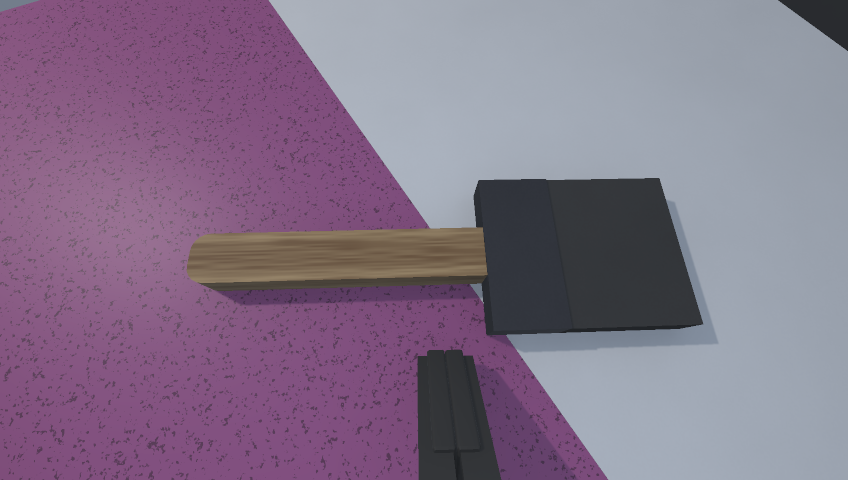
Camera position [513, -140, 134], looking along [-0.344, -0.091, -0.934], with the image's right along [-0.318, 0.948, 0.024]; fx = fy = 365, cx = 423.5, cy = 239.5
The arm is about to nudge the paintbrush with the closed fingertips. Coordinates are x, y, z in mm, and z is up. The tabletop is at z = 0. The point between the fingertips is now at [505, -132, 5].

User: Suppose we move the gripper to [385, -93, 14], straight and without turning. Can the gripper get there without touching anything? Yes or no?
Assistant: No
